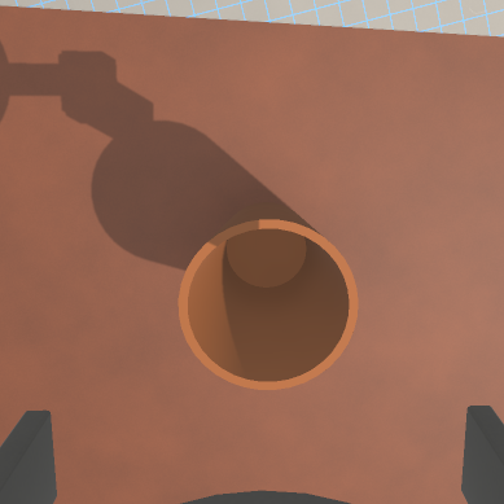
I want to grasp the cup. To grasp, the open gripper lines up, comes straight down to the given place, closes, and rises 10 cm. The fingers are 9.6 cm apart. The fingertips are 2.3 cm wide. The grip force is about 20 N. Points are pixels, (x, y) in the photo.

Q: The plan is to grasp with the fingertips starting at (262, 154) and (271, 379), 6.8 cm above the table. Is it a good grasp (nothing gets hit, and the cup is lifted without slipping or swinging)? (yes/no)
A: yes
